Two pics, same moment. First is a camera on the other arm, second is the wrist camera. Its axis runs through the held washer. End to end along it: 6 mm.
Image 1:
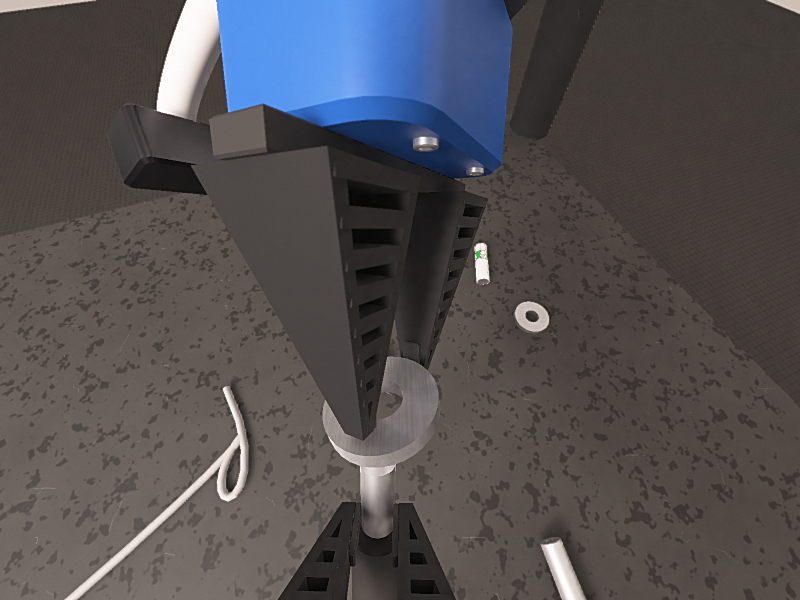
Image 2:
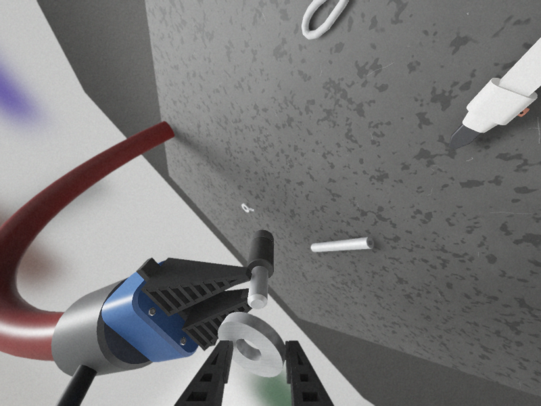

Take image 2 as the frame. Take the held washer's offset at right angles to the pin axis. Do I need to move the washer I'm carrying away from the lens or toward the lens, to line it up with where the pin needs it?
I need to move it toward the lens.
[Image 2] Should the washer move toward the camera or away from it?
toward
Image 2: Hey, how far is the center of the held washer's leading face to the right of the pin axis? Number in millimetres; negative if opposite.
-0.3
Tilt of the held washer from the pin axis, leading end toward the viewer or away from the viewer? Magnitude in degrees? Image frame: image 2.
3° toward
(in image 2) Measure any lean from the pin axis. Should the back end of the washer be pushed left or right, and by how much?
Right, 22°
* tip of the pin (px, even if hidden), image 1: [377, 457]
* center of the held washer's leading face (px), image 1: [383, 410]
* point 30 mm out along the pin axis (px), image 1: [377, 374]
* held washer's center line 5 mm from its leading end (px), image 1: [380, 400]
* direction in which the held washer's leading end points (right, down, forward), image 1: [0.17, 0.82, 0.55]
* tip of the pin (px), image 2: [257, 304]
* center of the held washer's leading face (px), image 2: [253, 338]
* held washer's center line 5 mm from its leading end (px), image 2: [249, 348]
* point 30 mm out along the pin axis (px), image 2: [252, 359]
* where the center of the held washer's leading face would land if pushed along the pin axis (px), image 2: [256, 307]
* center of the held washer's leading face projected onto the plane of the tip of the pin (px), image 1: [383, 461]
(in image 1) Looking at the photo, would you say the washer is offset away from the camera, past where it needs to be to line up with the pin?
No
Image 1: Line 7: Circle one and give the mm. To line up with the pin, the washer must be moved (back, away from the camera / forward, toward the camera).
Back, away from the camera, 1.9 mm
